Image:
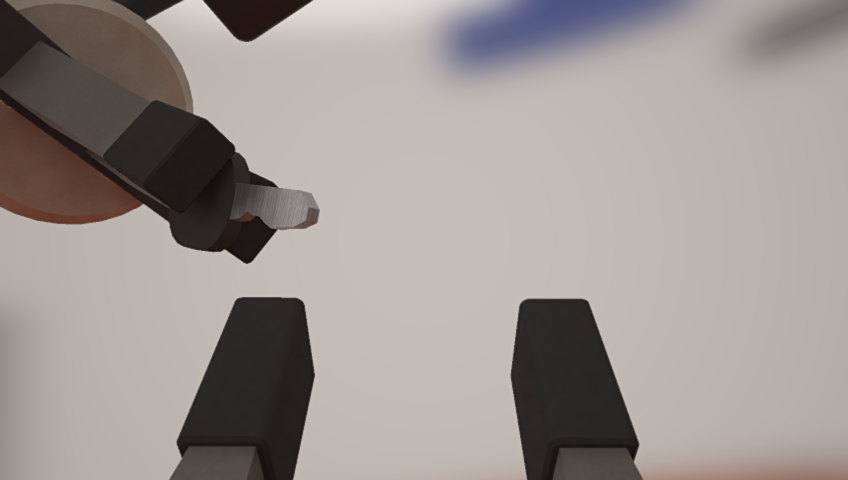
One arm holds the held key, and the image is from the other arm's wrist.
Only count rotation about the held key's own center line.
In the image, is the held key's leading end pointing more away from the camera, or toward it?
Toward
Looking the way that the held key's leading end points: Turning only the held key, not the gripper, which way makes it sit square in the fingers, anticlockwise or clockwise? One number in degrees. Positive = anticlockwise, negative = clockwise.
25
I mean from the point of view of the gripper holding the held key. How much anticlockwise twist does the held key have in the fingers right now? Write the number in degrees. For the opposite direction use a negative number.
-25
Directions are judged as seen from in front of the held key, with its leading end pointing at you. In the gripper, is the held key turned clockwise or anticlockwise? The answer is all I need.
Anticlockwise
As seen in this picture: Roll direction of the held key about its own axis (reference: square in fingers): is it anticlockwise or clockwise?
Anticlockwise
